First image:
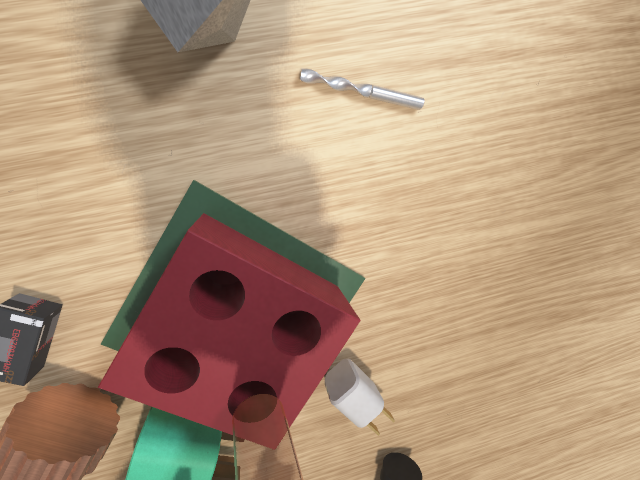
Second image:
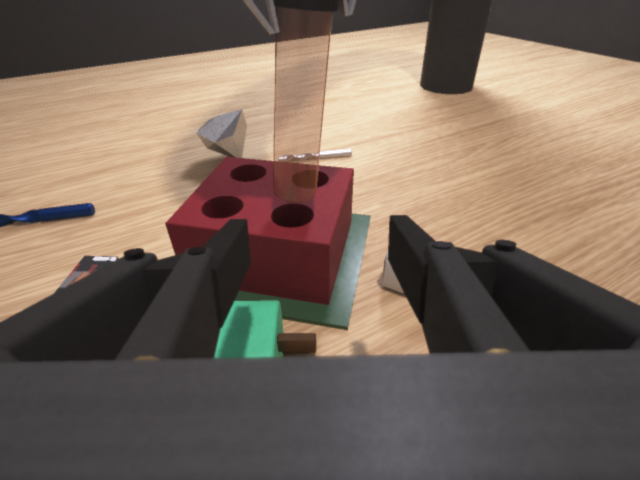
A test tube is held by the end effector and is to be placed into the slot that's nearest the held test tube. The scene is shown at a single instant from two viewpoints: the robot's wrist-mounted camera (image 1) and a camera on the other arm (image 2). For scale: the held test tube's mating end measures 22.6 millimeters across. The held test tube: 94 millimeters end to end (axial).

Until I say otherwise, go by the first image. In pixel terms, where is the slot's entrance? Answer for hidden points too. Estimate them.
(252, 402)

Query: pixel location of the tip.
(258, 415)

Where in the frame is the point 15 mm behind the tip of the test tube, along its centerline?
(263, 443)

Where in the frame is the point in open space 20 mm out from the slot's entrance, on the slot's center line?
(252, 437)

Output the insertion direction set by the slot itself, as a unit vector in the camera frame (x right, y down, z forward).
[-0.18, -0.23, 0.96]

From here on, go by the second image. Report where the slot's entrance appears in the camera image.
(292, 215)

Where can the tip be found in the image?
(294, 192)

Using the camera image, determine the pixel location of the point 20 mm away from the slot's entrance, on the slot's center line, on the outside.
(290, 181)

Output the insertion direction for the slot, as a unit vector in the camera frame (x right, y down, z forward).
[0.01, 0.78, 0.63]

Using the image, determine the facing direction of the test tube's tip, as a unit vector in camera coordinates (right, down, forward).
[-0.08, 0.80, 0.59]

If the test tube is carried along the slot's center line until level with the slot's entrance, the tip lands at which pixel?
(295, 211)

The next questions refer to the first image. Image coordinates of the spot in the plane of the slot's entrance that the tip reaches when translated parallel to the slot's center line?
(258, 396)

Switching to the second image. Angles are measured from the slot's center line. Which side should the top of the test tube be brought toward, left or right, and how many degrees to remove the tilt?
Left, 6°

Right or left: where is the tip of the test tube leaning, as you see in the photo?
left

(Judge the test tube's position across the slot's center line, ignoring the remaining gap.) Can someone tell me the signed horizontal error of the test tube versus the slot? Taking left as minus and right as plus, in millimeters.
+2 mm

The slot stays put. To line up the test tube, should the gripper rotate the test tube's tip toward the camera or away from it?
Rotate the tip 2° away from the camera.

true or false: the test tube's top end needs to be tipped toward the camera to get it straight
true

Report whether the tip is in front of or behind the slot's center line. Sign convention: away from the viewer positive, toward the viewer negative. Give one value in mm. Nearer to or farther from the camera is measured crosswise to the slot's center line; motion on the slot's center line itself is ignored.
3
